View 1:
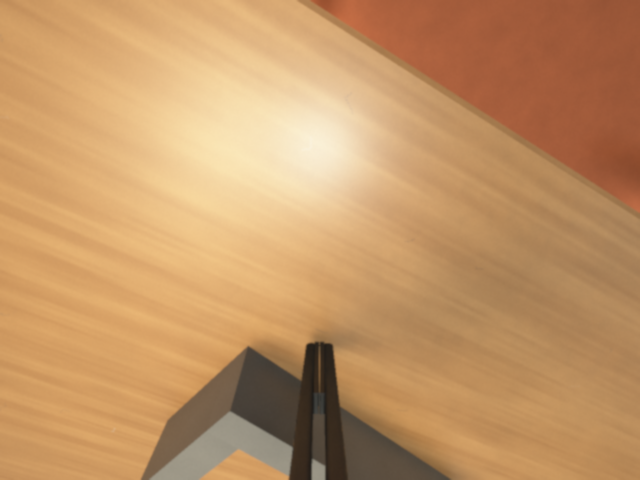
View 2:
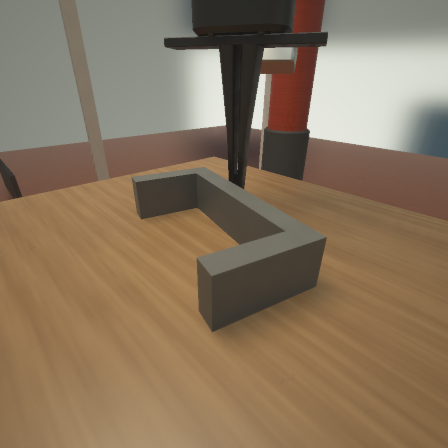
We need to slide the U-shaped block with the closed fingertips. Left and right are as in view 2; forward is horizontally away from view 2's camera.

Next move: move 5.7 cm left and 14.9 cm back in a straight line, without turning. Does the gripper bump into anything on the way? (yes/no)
yes
